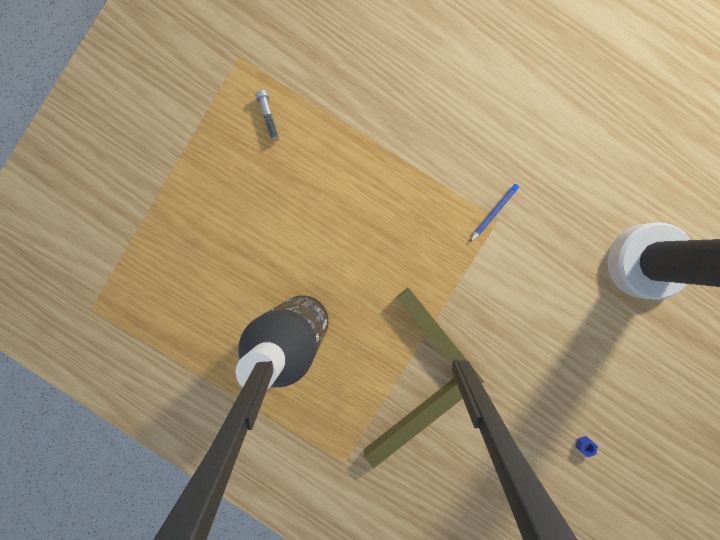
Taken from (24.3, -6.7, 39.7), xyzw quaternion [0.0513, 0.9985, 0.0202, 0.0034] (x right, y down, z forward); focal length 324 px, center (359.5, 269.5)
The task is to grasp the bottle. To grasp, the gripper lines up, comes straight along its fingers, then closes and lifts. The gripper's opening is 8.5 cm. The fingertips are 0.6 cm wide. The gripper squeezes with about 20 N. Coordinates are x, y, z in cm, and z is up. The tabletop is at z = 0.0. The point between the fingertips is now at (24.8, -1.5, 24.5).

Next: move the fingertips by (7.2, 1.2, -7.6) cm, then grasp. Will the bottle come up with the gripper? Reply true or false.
true
